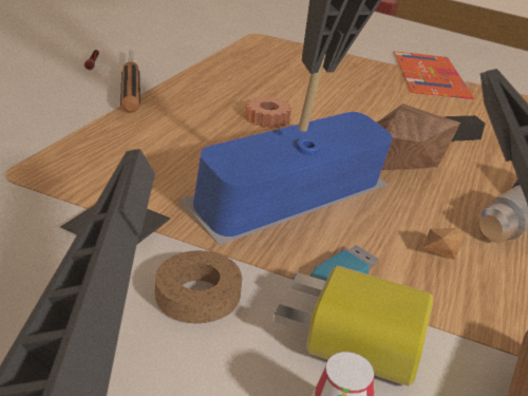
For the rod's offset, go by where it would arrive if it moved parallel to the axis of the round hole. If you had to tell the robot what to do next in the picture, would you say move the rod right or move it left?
I'd say move it right.
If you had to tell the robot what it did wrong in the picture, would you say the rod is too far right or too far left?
I'd say it's too far left.
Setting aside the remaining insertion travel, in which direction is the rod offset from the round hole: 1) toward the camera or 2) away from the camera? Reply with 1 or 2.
1
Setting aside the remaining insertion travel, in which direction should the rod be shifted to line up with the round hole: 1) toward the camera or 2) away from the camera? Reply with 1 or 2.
2
